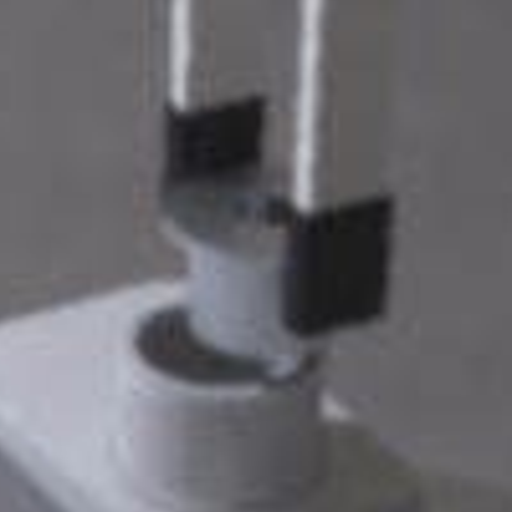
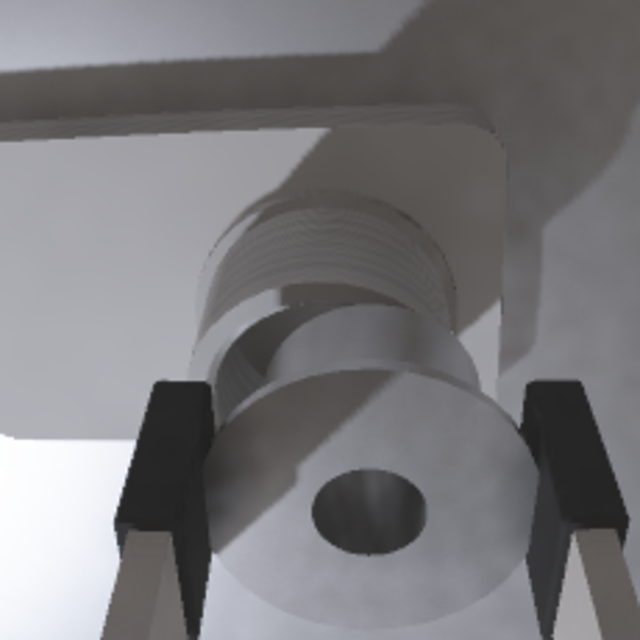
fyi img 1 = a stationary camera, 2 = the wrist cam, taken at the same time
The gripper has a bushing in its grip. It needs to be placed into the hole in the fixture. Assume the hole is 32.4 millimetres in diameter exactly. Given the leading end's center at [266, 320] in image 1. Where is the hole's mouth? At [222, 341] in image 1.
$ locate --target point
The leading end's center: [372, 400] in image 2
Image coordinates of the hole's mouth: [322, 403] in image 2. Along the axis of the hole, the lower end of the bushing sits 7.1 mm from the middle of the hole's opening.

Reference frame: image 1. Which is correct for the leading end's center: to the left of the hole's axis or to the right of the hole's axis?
Right
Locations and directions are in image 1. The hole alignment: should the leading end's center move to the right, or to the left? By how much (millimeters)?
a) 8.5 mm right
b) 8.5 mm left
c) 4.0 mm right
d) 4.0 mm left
b
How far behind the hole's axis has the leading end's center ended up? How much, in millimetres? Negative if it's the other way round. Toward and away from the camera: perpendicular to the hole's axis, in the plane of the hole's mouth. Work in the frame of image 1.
-3.0
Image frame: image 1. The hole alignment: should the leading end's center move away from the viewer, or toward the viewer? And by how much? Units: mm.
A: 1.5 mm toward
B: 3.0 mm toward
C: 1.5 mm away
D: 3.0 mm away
D
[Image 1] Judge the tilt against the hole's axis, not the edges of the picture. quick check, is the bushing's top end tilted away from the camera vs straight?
yes
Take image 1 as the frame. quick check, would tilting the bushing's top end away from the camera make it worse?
yes
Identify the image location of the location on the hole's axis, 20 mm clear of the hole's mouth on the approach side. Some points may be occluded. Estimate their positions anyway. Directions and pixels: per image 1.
[225, 253]
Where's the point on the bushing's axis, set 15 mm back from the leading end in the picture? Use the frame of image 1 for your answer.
[269, 252]
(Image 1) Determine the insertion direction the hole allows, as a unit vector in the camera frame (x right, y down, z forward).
[-0.04, 0.84, 0.54]
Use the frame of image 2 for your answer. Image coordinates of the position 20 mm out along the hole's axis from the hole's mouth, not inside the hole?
[319, 491]
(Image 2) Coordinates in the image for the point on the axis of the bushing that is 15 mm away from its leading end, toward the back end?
[370, 466]
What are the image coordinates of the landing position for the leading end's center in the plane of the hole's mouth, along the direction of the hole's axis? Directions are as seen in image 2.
[371, 371]
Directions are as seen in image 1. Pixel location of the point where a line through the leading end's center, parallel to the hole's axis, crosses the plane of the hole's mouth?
[264, 351]
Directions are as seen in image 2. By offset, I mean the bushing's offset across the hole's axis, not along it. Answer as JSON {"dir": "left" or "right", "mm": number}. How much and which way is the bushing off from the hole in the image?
{"dir": "right", "mm": 7.0}
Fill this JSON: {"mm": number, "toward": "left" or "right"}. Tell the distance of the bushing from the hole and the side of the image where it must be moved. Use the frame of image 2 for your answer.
{"mm": 7.0, "toward": "left"}
